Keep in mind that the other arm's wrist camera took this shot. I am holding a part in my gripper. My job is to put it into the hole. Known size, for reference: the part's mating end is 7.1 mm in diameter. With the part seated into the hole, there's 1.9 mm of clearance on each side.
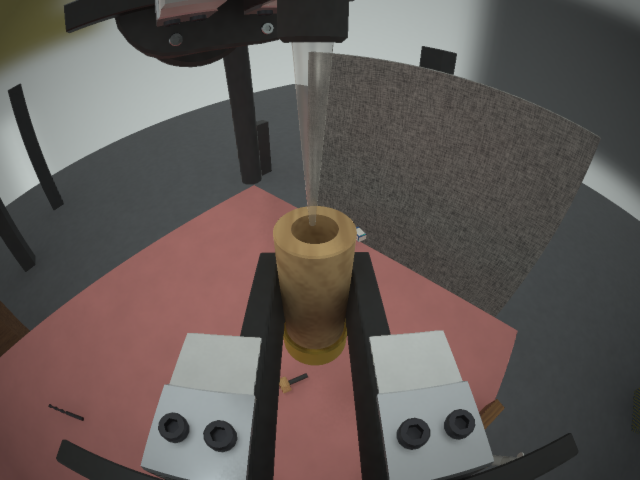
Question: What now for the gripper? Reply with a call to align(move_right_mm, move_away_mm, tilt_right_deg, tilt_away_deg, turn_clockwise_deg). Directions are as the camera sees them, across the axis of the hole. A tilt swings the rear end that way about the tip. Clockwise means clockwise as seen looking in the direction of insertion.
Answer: align(0.6, -0.9, 0, 0, 0)
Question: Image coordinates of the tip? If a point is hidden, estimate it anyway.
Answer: (312, 224)
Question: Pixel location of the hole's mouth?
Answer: (314, 228)
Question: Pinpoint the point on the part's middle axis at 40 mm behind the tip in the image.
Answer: (312, 34)
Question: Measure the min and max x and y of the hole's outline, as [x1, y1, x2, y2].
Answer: [291, 214, 338, 243]
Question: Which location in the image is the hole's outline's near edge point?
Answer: (315, 244)
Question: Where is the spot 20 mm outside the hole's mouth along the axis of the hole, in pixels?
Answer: (315, 144)
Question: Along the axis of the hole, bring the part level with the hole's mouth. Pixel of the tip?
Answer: (312, 225)
